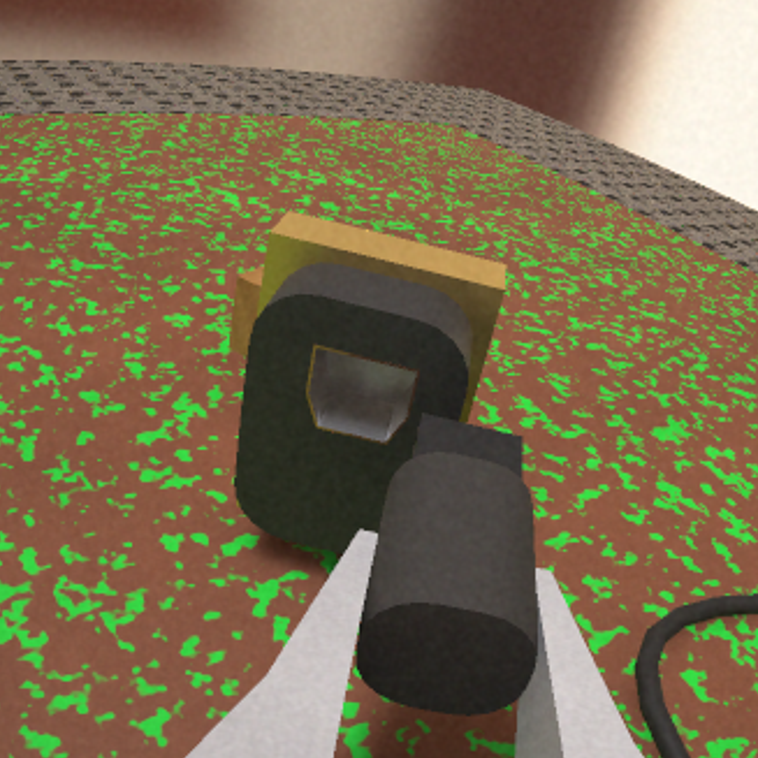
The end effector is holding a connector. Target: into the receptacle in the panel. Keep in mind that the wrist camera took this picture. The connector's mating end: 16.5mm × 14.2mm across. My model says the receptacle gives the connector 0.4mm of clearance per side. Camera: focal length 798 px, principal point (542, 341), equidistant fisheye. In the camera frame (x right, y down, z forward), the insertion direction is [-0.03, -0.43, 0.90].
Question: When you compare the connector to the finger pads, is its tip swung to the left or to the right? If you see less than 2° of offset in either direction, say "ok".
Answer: ok

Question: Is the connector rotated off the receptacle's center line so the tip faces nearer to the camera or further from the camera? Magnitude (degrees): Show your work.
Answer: If it were straight, the connector would be seen about 34° from end-on
It's seen about 34° from end-on
Its tail end leans 34 - 34 = 0°
Final answer: 0°

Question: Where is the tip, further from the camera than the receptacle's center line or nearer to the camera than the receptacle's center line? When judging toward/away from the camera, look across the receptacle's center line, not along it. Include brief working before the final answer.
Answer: Tip at (462, 459), receptacle at (358, 397)
Gap along the axis ≈ 7.0 mm
Pushed straight in, it lands at (464, 436)
Its miss has a component of 14.7 px further from the camera
Scale that way ≈ 4.98 px/mm
Offset = 14.7 / 4.98 = 3.0 mm
Final answer: Further

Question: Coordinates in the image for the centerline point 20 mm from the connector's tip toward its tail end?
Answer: (455, 535)

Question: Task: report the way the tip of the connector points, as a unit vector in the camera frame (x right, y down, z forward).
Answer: [-0.03, -0.43, 0.90]
